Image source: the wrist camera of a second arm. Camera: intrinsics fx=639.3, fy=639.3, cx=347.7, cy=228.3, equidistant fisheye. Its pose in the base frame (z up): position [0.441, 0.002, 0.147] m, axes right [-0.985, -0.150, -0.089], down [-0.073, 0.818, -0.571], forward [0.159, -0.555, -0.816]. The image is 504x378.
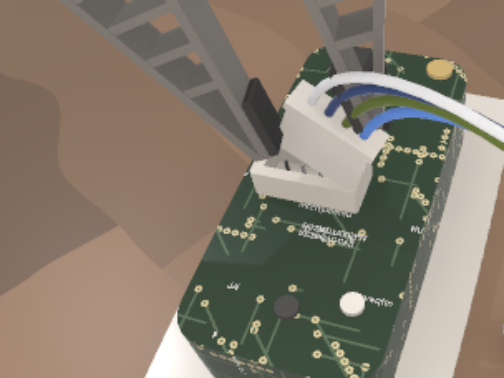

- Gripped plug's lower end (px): (318, 157)
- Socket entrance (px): (309, 161)
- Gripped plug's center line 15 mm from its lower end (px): (335, 123)
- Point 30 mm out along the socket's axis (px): (289, 63)
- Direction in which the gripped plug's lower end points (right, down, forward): [-0.27, 0.36, 0.89]
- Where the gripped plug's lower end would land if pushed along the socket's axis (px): (320, 169)
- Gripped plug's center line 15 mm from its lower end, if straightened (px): (309, 109)
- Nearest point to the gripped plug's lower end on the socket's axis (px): (307, 149)

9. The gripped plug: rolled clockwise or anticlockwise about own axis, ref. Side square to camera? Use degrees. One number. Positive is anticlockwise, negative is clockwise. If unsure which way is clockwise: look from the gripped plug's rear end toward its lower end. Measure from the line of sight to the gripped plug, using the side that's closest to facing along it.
-8

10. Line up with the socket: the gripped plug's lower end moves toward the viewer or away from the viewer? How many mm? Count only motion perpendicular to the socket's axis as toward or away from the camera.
Away, 2.9 mm

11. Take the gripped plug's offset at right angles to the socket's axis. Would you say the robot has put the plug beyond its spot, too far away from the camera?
No

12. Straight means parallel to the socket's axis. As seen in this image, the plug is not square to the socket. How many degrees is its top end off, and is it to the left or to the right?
18 degrees, to the right

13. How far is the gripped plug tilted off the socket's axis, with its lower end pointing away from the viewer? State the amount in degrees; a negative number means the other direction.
17

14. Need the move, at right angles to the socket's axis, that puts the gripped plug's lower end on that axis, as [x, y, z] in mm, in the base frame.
[3.0, -2.0, 0.0]

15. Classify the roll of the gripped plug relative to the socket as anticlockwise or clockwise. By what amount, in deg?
Clockwise, 11°

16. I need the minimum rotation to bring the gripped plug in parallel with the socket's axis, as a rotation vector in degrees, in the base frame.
[9, 22, 0]

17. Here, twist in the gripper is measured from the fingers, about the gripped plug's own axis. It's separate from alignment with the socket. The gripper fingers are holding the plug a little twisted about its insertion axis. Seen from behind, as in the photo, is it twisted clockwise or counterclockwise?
Clockwise

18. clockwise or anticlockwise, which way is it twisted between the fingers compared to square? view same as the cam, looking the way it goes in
clockwise

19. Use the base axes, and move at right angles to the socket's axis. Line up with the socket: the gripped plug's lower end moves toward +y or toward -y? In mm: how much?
-y, 2.0 mm
